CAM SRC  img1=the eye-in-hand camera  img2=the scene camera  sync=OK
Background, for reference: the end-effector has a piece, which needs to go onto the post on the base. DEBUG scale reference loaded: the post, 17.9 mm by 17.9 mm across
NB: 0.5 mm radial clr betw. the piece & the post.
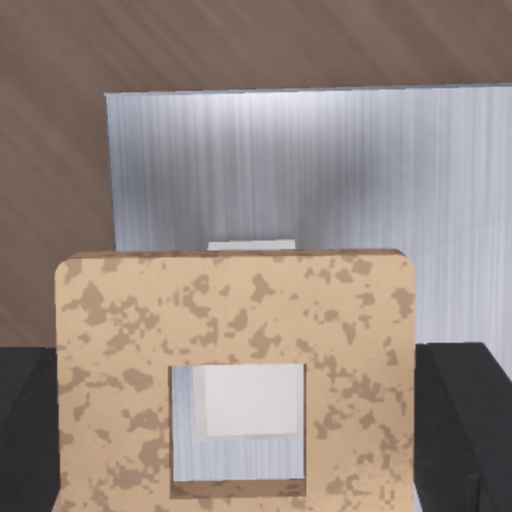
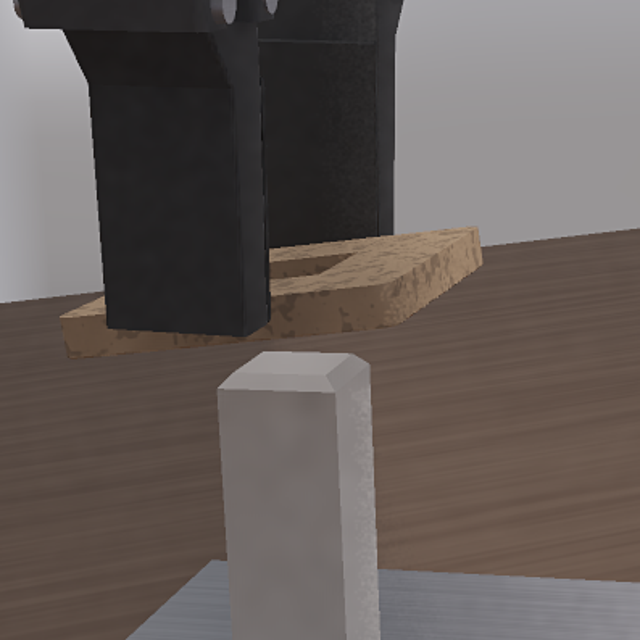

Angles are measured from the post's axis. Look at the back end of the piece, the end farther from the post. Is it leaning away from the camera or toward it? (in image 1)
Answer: Toward it

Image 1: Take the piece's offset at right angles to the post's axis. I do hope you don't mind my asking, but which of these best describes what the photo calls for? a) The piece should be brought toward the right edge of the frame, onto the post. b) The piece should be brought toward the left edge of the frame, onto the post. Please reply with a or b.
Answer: a
